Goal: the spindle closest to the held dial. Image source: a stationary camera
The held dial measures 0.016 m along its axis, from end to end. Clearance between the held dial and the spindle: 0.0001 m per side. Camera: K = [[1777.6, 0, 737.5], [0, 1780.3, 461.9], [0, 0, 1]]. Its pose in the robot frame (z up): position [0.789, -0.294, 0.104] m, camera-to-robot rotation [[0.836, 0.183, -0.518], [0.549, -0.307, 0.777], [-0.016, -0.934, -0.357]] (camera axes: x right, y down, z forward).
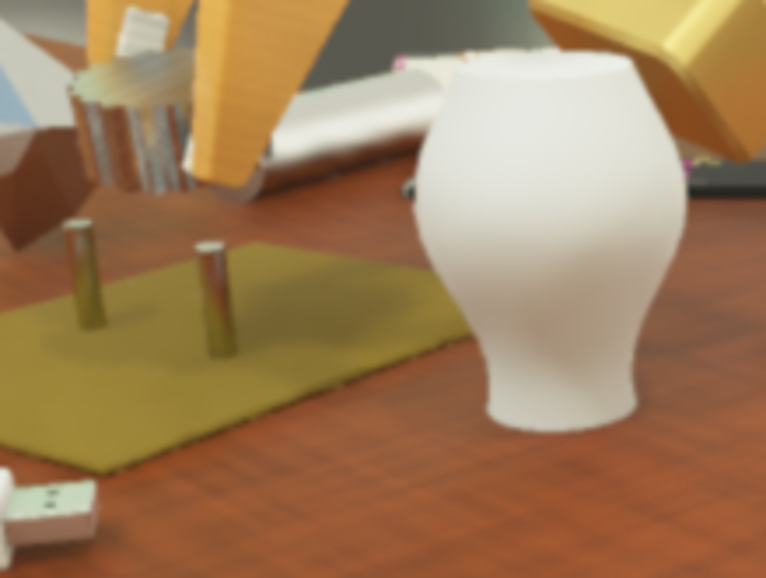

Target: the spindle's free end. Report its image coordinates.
(210, 246)
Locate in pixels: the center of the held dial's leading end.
(180, 159)
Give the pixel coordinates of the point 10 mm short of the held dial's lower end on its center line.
(171, 108)
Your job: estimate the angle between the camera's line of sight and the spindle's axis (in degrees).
76.8
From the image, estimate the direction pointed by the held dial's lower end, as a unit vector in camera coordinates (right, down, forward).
[0.02, 0.86, 0.51]
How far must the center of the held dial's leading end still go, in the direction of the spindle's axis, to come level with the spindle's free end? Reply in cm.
1.6 cm
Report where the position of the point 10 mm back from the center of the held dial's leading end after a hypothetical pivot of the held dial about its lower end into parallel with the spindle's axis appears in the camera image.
(174, 105)
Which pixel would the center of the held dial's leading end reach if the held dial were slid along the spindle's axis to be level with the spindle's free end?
(191, 240)
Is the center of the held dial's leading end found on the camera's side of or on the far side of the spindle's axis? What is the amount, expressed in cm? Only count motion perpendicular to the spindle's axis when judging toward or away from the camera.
Hard to tell from this view: somewhere between 0.4 cm to the far side and 1.7 cm to the far side. I'd look again from closer, or from another side.
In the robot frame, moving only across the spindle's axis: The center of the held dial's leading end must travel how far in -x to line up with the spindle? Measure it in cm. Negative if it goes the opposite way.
-0.7
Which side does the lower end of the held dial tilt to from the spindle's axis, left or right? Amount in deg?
2.9 deg right
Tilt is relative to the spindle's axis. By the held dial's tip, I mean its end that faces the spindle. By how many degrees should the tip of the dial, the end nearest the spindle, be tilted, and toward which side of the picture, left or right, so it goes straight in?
2.9° to the left
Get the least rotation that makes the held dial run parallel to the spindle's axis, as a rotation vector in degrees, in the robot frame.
[-8, -5, 0]
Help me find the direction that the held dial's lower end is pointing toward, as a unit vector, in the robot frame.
[-0.09, 0.14, -0.99]
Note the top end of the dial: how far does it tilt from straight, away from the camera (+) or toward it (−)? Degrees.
-9.4°
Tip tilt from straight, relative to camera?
9.4° away from the camera.
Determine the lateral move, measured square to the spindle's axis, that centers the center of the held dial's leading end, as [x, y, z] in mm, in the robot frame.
[6.8, -1.4, 0.0]
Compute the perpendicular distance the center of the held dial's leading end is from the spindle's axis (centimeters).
0.7
